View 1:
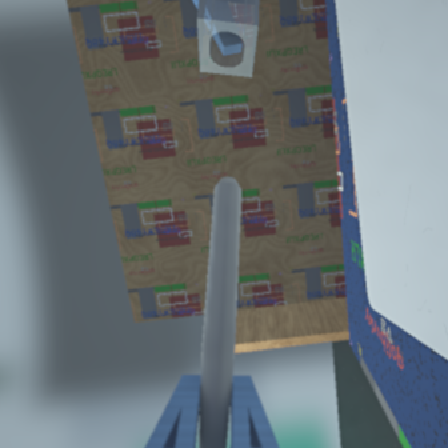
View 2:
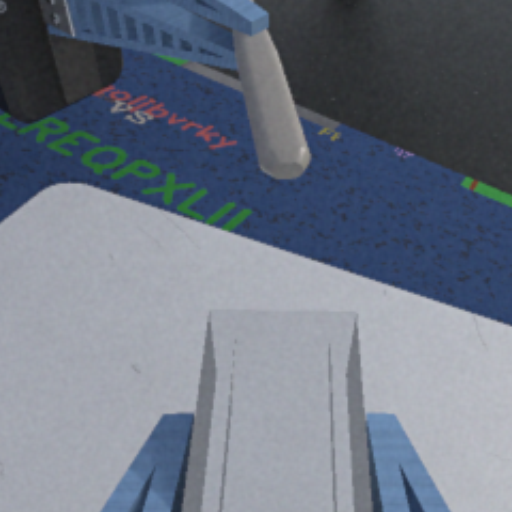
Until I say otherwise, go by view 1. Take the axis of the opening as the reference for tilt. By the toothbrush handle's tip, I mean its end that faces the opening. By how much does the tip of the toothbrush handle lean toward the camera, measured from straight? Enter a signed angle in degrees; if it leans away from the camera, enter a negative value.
-11.0°
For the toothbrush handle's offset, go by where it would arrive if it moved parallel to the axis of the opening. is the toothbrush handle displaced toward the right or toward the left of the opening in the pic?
toward the right
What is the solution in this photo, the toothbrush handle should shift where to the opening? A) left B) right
A
